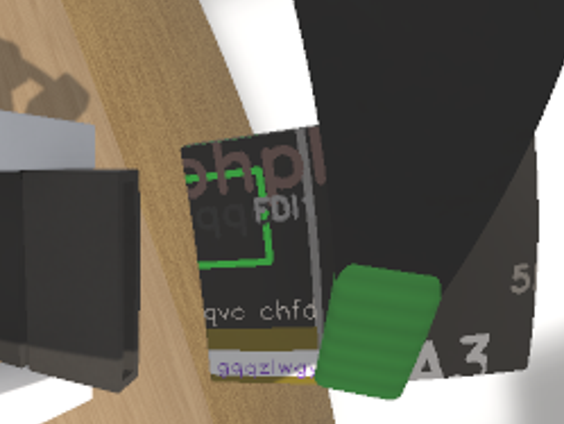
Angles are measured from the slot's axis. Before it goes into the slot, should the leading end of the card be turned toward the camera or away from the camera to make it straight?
toward
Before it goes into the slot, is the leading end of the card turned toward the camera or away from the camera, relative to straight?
away
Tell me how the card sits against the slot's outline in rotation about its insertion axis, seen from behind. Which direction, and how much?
Counterclockwise, 6 degrees
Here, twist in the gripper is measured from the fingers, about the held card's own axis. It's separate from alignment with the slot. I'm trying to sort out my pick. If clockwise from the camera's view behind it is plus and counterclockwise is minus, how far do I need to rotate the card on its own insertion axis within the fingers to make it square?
-22°
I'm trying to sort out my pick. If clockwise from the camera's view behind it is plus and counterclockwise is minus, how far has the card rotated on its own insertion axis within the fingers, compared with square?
22°
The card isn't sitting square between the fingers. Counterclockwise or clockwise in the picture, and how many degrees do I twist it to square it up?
Counterclockwise, 22°
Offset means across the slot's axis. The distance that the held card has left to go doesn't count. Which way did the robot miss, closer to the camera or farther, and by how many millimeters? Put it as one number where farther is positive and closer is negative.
-9.6 mm
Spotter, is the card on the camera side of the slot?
Yes
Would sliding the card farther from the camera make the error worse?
No
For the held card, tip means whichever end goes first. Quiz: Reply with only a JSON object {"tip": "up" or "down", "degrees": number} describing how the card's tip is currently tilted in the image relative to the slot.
{"tip": "down", "degrees": 7}
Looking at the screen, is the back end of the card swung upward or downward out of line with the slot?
upward
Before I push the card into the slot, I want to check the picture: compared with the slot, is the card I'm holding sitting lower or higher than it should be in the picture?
higher
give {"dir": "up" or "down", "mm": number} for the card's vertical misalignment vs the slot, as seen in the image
{"dir": "up", "mm": 2.5}
